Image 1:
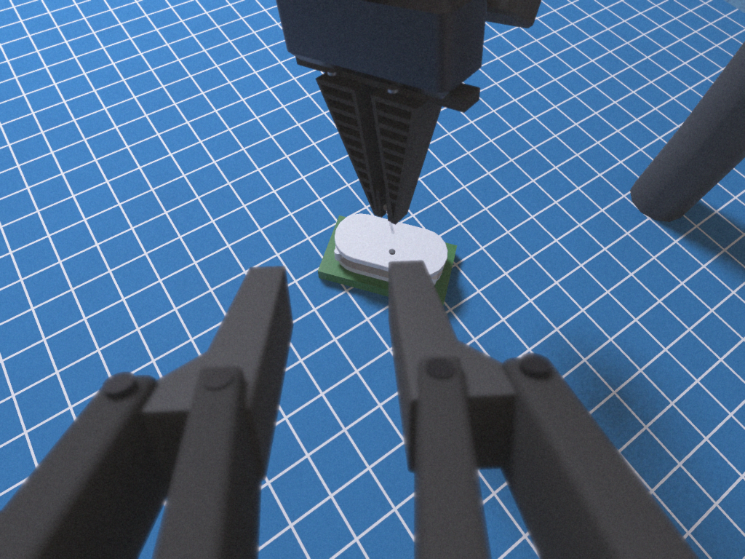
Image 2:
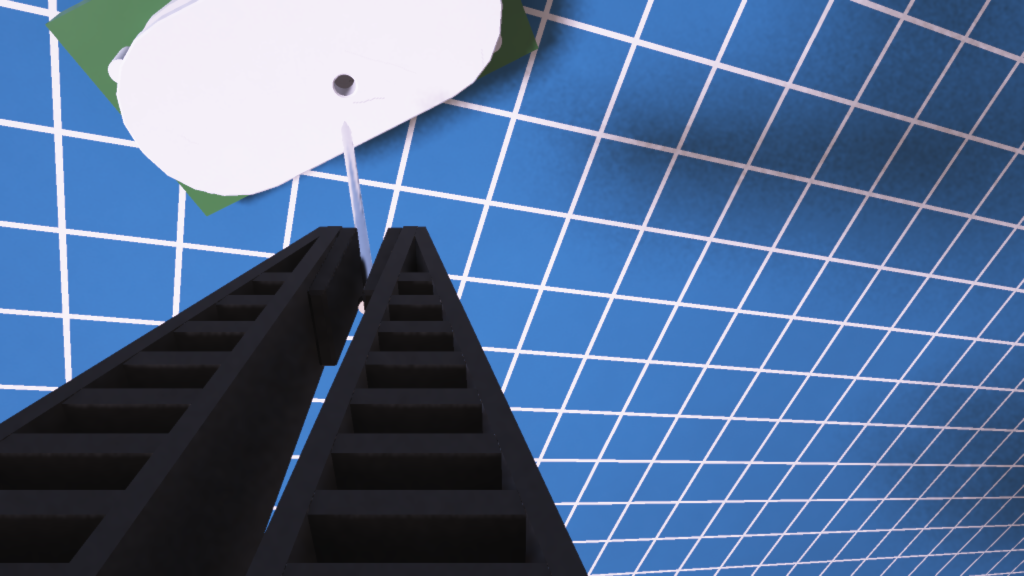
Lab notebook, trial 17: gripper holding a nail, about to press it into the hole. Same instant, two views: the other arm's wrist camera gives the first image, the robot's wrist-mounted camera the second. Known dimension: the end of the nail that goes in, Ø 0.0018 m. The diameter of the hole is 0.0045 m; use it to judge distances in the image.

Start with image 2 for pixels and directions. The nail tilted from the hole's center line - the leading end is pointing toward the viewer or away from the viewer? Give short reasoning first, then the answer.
If it were straight, the nail would be seen about 20° from end-on
It's seen about 36° from end-on
Its back end leans 36 - 20 = 16° away from the viewer, so its leading end points toward the viewer
So: Toward

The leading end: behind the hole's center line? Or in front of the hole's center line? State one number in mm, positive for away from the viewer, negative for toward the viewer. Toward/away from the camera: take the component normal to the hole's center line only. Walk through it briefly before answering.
Image 2: leading end at [344, 121], hole at [345, 85]
Image 1: leading end at [393, 234], hole at [392, 251]
Let g be the gap along the axis, d the offset away from image 2's camera, and s the offset to the right in image 2
s ≈ -1.2 mm
In image 2 it looks 6.1 mm out along the axis: 0.3 g + 0.95 d + 0.01 s = 6.1
In image 1 it looks 11.4 mm out along the axis: 0.52 g - 0.75 d - 0.41 s = 11.4
Solving: g = 20.8 mm, d = -0.1 mm
So: -0.1
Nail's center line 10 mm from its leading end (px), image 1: [392, 228]
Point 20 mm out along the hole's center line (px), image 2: [351, 120]
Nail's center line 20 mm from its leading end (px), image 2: [355, 195]
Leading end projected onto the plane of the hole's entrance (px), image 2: [339, 85]
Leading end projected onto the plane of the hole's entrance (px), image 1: [391, 250]

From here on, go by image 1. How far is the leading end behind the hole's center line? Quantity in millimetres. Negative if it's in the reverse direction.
+0.7

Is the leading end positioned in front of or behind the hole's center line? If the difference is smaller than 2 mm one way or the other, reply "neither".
neither
